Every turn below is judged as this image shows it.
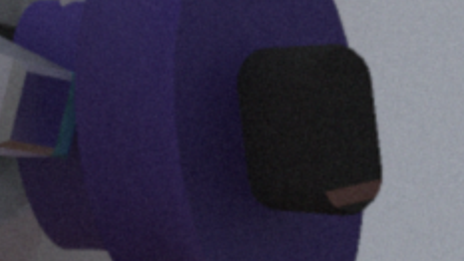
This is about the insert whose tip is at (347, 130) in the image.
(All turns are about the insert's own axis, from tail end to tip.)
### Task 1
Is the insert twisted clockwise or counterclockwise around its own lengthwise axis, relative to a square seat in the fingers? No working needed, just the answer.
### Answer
counterclockwise
